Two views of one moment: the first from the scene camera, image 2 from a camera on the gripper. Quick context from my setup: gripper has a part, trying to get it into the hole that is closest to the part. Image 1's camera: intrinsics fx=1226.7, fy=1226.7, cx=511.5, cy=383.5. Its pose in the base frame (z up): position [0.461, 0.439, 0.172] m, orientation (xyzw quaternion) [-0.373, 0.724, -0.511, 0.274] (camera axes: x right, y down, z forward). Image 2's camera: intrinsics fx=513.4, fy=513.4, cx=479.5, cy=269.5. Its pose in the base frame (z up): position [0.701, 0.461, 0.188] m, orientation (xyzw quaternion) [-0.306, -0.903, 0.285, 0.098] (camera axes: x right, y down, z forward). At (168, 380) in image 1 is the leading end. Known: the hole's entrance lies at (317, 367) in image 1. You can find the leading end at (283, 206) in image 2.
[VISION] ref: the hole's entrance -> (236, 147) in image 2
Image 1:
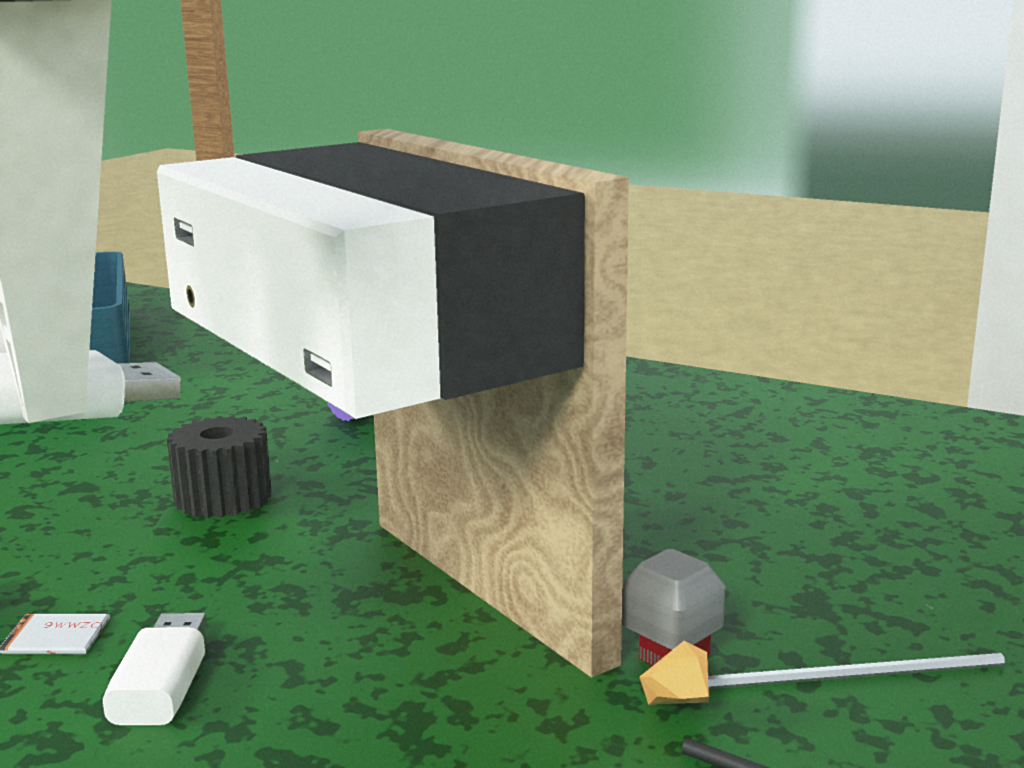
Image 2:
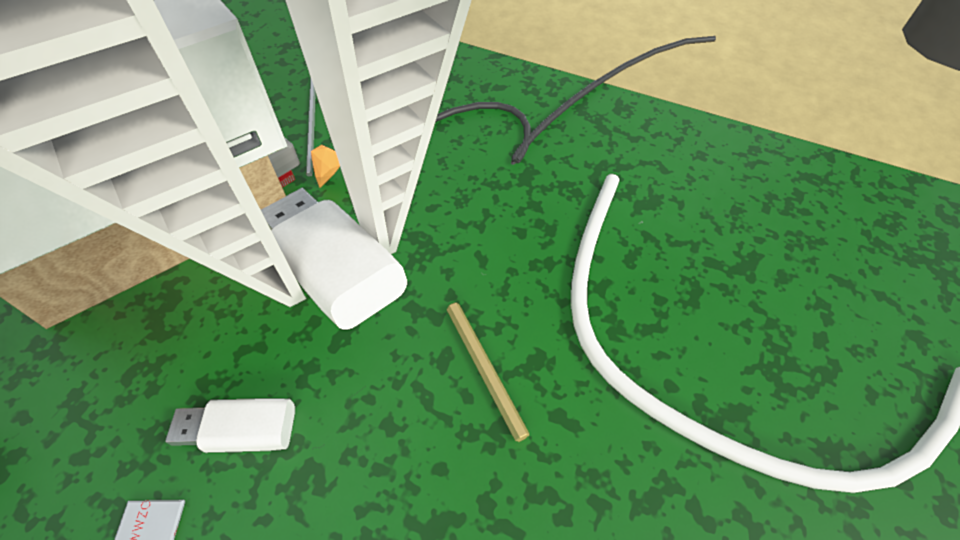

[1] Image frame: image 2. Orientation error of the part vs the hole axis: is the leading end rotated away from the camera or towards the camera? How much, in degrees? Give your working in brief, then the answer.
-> If it were straight, the part would be seen about 44° from end-on
It's seen about 35° from end-on
Its tail end leans 44 - 35 = 9° towards the camera, so its leading end points away from the camera
Answer: 9° away
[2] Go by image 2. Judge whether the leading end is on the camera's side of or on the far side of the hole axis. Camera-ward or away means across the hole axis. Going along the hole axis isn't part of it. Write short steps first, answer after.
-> Image 2: leading end at (283, 206), hole at (236, 147)
Image 1: leading end at (168, 380), hole at (317, 367)
Let g be the gap along the axis, d the offset away from image 2's camera, and s the offset to the right in image 2
s ≈ 0.8 mm
In image 2 it looks 16.6 mm out along the axis: 0.61 g + 0.79 d = 16.6
In image 1 it looks 29.0 mm out along the axis: 0.91 g + 0.08 d - 0.4 s = 29.0
Solving: g = 32.6 mm, d = -4.1 mm
Answer: Camera's side
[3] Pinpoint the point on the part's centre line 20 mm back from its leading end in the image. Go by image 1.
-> (66, 385)
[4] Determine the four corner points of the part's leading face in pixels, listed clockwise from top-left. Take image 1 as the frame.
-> (156, 361), (181, 376), (180, 399), (155, 383)
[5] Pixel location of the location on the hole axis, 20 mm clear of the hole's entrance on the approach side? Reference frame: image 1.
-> (228, 386)
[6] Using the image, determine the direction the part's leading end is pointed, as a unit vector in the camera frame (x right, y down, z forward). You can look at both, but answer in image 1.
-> [0.78, -0.05, 0.63]
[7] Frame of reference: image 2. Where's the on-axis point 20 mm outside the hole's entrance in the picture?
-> (266, 188)
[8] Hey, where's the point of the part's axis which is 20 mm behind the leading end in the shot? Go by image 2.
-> (321, 245)
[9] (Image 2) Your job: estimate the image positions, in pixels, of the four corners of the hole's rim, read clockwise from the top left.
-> (210, 149), (255, 130), (261, 144), (218, 163)
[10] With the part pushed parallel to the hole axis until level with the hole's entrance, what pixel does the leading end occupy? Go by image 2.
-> (232, 135)
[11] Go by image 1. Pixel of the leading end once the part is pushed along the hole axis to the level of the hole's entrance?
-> (317, 350)
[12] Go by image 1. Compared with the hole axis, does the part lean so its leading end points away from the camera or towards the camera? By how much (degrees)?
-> 6° away
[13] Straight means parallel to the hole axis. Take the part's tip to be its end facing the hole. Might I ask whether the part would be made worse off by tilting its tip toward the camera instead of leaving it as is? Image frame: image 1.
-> No
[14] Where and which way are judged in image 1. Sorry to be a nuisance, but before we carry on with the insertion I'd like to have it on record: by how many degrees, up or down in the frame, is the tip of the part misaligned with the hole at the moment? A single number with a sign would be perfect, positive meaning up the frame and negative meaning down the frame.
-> -8°
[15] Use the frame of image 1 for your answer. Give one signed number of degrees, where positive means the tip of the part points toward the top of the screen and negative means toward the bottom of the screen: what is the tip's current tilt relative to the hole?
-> -8
